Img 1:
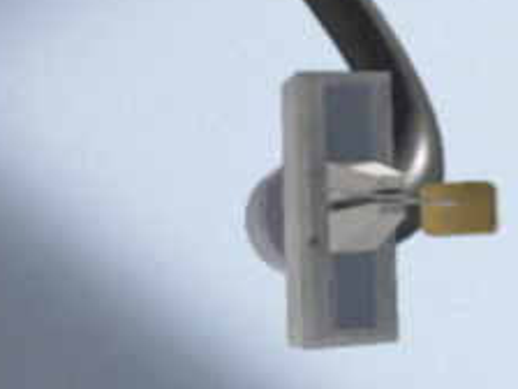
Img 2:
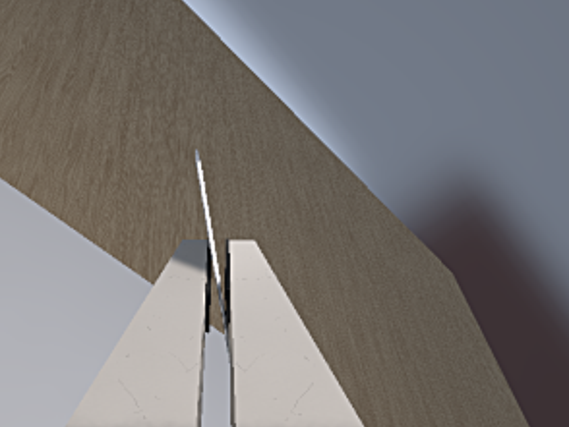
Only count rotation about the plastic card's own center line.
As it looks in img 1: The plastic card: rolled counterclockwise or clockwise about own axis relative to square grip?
clockwise
